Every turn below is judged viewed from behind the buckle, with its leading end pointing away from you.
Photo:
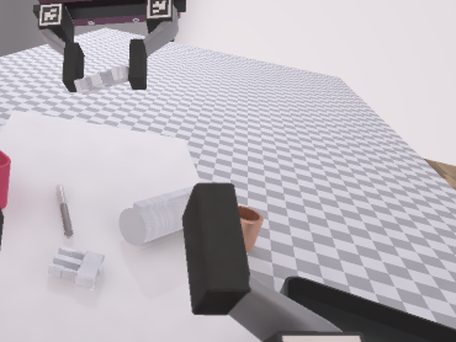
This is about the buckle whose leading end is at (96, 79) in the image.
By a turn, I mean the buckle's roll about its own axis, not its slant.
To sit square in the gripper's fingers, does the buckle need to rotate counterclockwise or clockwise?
counterclockwise
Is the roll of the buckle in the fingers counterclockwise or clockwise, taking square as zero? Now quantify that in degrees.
clockwise, 15 degrees
